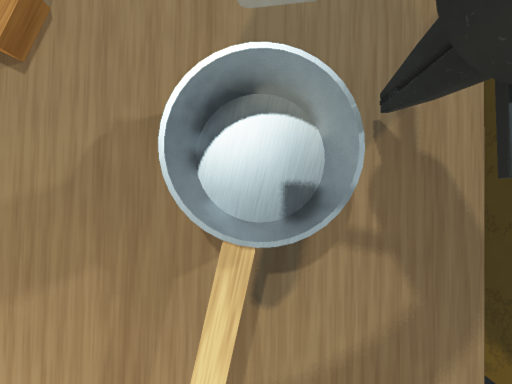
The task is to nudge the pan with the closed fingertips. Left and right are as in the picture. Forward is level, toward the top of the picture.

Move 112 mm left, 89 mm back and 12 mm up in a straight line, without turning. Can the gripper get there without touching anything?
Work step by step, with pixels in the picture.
Path of the gripper's tip: (383, 103) to (236, 220)
Height above the table: 30 mm to 41 mm
After 33 mm, a finger hits the pan at (362, 133).
Answer: No
